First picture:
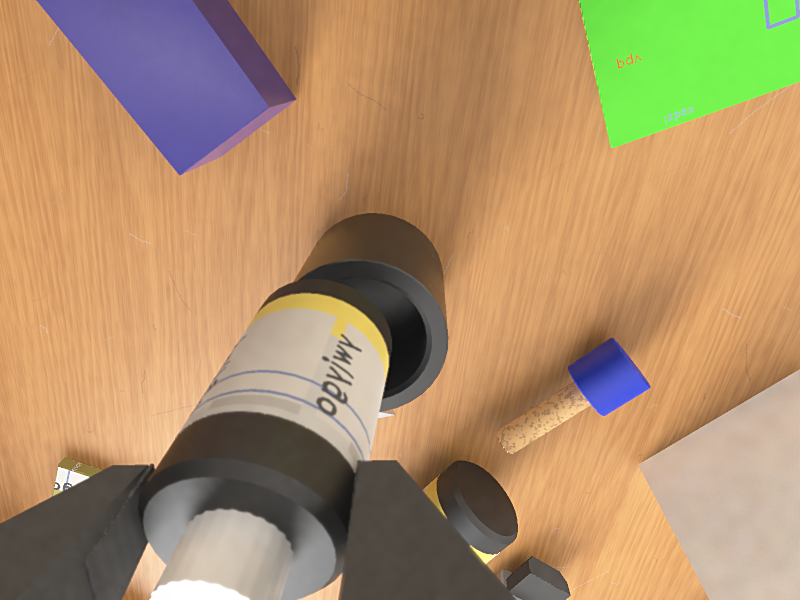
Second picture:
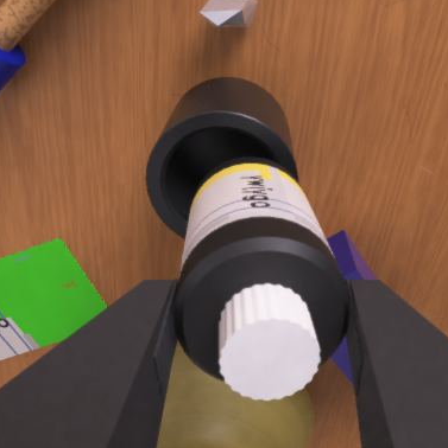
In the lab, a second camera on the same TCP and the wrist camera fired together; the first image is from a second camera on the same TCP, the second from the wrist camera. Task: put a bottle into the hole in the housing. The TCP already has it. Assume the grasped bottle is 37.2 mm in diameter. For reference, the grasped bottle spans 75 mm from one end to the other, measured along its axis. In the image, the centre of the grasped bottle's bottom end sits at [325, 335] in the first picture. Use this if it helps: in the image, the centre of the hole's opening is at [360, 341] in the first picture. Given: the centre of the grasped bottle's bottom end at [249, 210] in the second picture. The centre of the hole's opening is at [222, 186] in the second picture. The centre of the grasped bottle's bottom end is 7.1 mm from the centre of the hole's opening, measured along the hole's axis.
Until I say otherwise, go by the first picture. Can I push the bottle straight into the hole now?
No. Tilt the bottle's rear end 7° toward the camera, pivoting on its leading end. Move the bottle 10.0 mm right and 2.8 mm away from the camera. Then guide it straight in.

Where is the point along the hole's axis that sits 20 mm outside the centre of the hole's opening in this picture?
[351, 379]

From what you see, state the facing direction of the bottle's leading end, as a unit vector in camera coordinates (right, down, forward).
[0.10, -0.49, 0.86]

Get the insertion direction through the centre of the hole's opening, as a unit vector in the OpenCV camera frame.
[0.04, -0.40, 0.91]

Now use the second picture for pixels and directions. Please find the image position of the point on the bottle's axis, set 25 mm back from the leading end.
[253, 243]

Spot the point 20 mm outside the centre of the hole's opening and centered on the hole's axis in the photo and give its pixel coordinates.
[218, 214]

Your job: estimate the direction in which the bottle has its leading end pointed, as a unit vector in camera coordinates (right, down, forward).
[-0.11, -0.39, 0.91]

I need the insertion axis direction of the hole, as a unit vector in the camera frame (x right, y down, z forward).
[-0.05, -0.48, 0.87]

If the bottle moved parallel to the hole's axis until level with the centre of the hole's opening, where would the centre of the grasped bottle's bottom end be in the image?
[249, 201]

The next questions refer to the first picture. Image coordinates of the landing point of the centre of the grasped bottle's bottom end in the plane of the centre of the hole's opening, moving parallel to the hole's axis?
[329, 323]
